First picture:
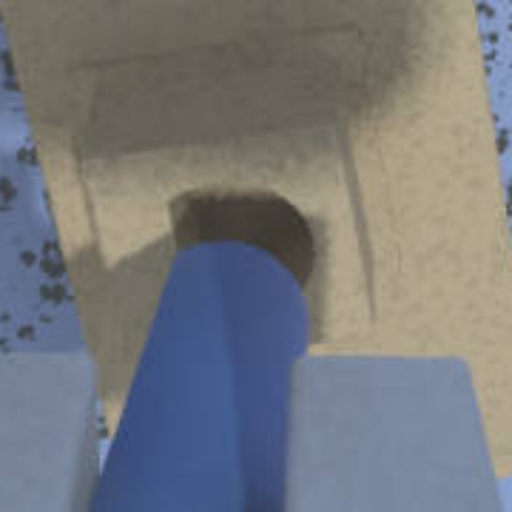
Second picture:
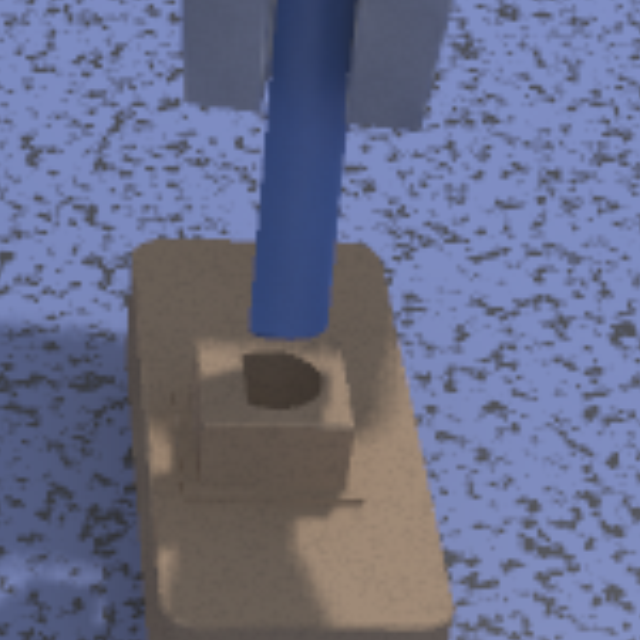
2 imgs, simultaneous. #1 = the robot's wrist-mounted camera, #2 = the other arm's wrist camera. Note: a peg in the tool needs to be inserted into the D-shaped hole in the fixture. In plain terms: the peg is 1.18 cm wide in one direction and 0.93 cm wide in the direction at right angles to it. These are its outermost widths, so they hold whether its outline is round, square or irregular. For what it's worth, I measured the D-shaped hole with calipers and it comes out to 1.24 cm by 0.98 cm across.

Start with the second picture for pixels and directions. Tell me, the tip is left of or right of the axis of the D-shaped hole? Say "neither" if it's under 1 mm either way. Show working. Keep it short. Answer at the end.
Tip at (278, 327), D-shaped hole at (273, 379)
Gap along the axis ≈ 7.9 mm
Pushed straight in, it lands at (273, 379)
Its miss has a component of 0.0 px left
Scale that way ≈ 8.03 px/mm
Offset = 0.0 / 8.03 = 0.0 mm
=> neither
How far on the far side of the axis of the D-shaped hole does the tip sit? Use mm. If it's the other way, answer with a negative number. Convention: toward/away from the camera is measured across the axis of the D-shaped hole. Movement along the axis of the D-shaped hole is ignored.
0.0
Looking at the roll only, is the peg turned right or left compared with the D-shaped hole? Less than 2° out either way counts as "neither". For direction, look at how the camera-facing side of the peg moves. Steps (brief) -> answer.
Across its tip, its midline runs from (246, 323) to (311, 330)
Matched to the D-shaped hole, that would run from (246, 325) to (311, 328)
So it's rolled about 11° left
=> left
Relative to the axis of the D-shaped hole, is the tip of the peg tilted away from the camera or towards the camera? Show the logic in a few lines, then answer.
If it were straight, the peg would be seen about 56° from end-on
It's seen about 73° from end-on
Its tail end leans 73 - 56 = 17° away from the camera, so its tip points towards the camera
=> towards
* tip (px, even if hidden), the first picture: (223, 323)
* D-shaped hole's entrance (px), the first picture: (229, 253)
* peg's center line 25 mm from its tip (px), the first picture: (185, 485)
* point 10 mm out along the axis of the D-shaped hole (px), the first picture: (221, 343)
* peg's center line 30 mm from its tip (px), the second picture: (301, 81)
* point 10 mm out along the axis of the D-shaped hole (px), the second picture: (280, 312)
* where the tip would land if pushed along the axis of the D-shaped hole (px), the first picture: (229, 253)
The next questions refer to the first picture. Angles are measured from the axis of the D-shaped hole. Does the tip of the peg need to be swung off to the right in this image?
No.
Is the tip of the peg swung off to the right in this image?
Yes.
